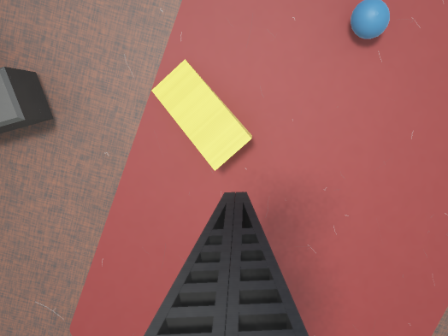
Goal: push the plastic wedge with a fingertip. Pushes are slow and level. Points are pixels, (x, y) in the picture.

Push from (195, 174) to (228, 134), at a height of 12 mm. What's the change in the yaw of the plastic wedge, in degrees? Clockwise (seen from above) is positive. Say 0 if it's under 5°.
-31

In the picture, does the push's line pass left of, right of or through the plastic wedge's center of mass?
Right of it
